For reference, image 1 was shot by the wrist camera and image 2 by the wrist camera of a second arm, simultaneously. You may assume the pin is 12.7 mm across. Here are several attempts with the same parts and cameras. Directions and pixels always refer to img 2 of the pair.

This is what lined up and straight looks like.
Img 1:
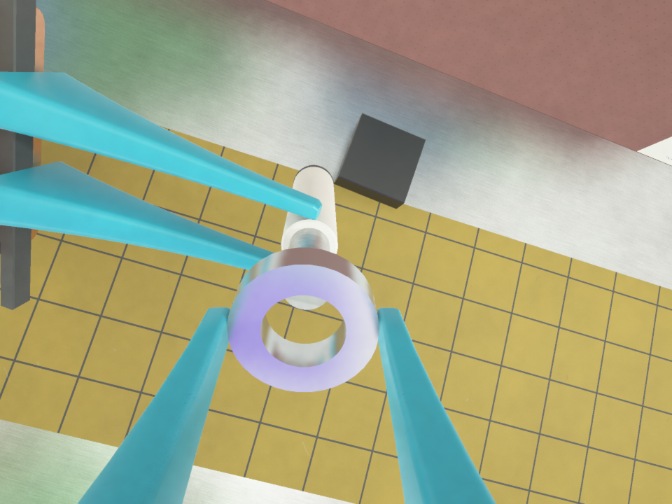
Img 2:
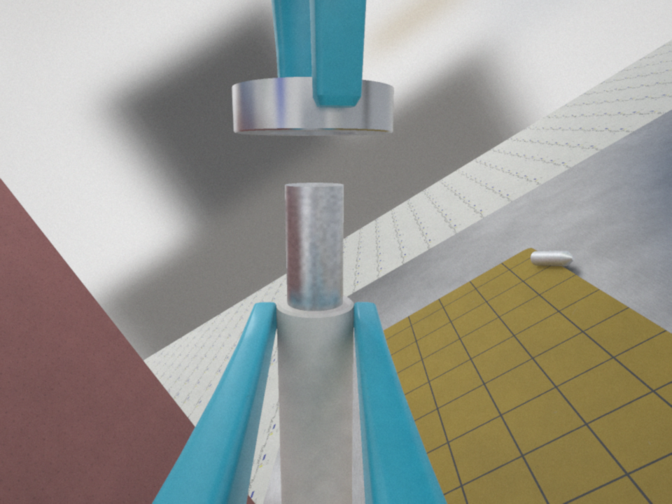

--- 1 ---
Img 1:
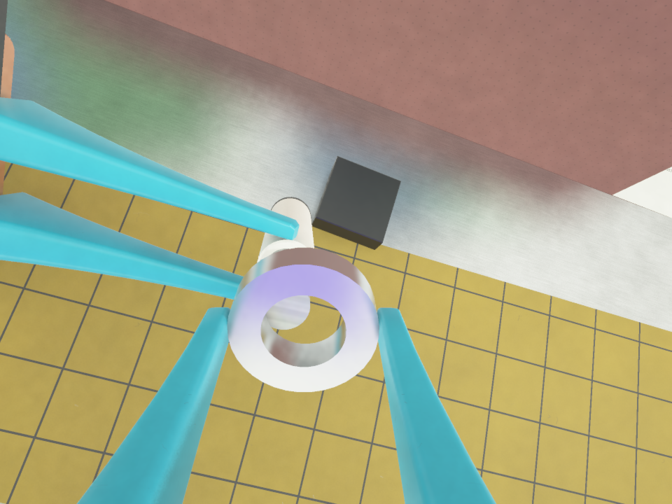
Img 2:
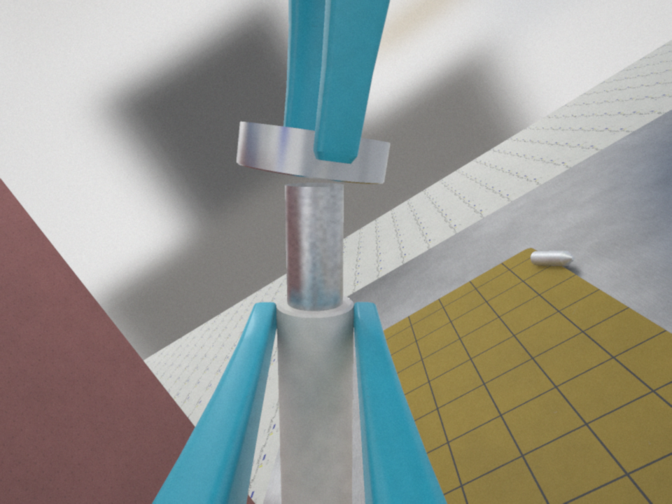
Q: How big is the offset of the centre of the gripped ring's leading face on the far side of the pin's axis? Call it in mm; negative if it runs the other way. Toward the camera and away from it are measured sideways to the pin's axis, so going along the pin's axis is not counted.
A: 5

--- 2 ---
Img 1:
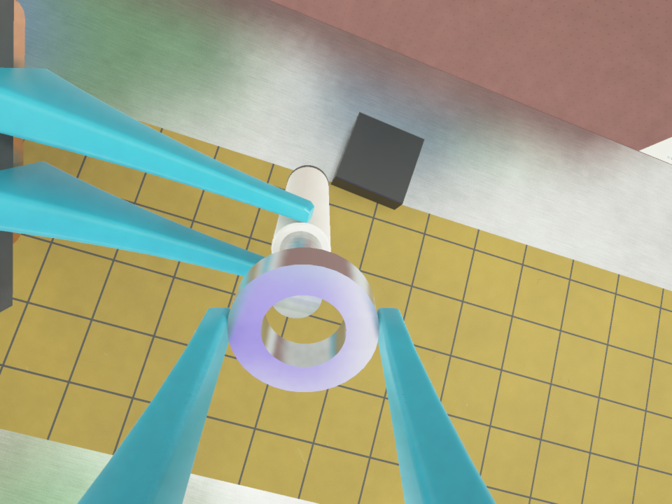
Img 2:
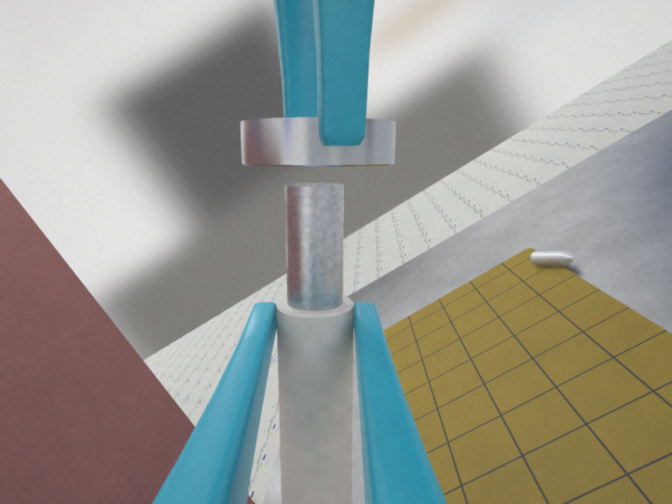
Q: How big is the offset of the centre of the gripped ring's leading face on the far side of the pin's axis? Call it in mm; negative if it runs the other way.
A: 3

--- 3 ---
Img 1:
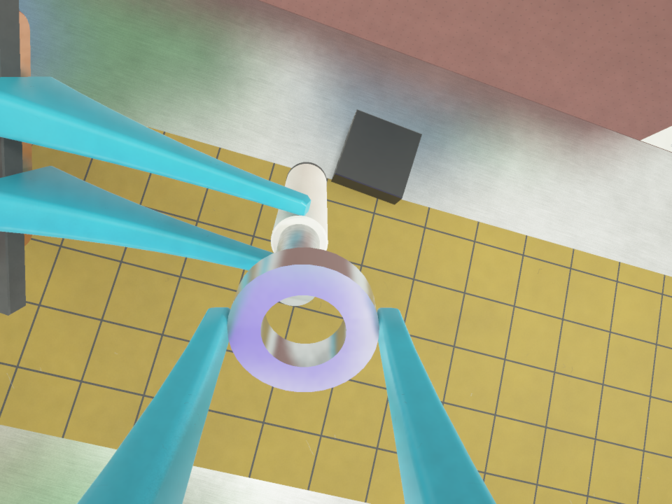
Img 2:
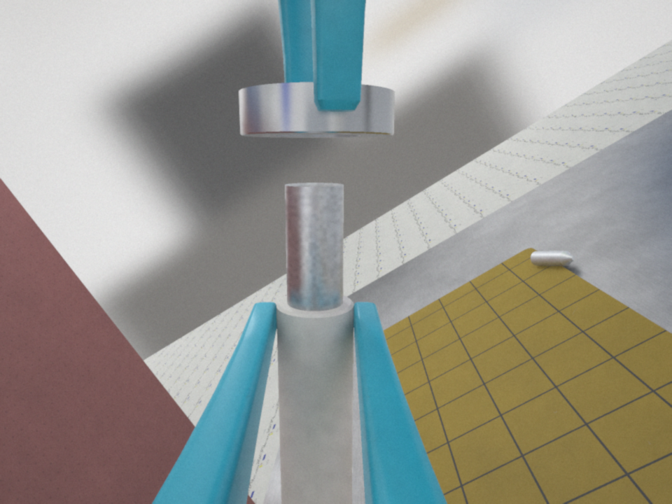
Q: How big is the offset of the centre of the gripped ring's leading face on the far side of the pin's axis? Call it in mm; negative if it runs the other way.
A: 3

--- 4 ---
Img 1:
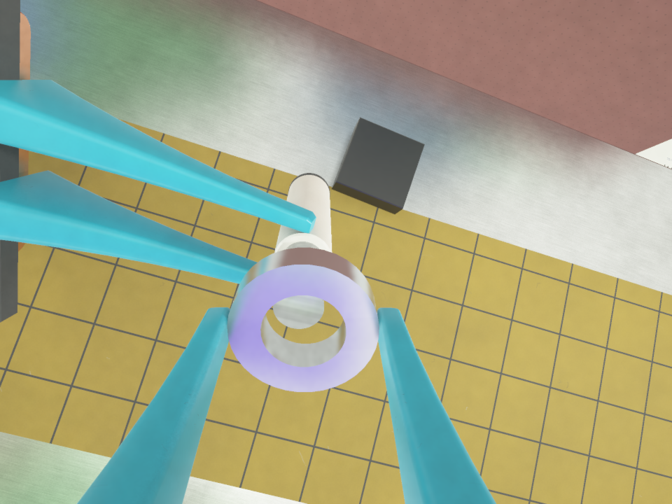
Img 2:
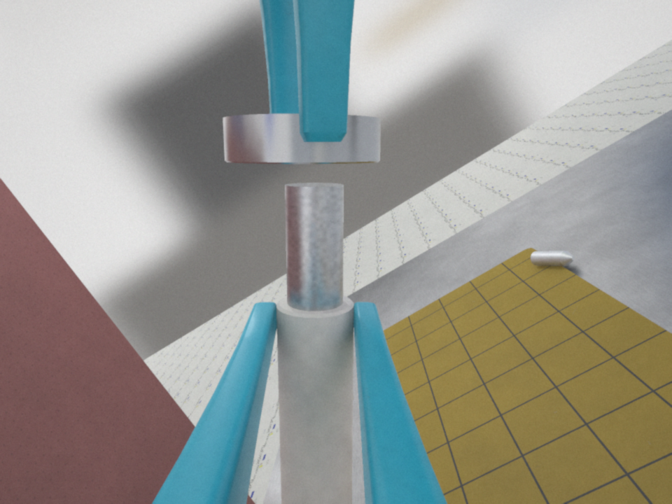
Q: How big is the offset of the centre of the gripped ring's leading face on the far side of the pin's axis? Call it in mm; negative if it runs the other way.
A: 1
